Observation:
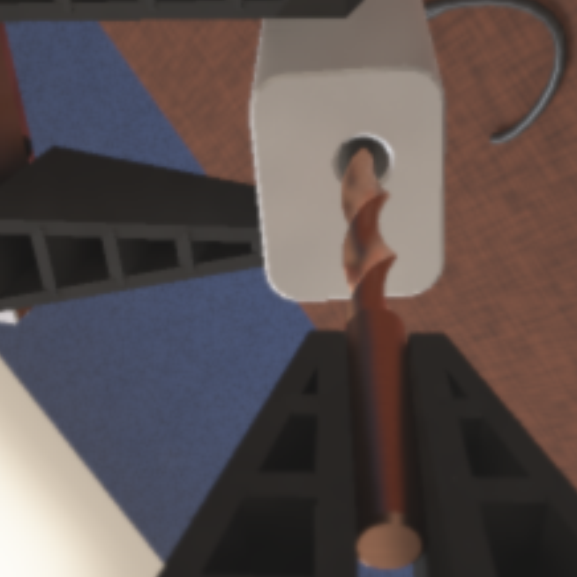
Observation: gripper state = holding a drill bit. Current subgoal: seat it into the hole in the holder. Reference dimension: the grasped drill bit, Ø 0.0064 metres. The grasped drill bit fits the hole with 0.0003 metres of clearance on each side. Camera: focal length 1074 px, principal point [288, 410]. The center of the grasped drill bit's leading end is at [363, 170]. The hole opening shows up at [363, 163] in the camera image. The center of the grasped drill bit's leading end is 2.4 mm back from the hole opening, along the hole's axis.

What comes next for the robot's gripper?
It's lined up and straight, so slide it straight in.

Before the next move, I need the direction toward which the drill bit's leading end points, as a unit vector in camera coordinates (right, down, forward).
[0.03, -0.60, 0.80]

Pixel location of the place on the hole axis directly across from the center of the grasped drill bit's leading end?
[363, 170]

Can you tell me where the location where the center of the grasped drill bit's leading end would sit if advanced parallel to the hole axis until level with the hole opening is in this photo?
[363, 163]

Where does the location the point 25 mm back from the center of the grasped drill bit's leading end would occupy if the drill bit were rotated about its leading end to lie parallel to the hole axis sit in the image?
[370, 263]

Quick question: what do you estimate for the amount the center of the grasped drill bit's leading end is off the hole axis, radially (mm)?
0.0
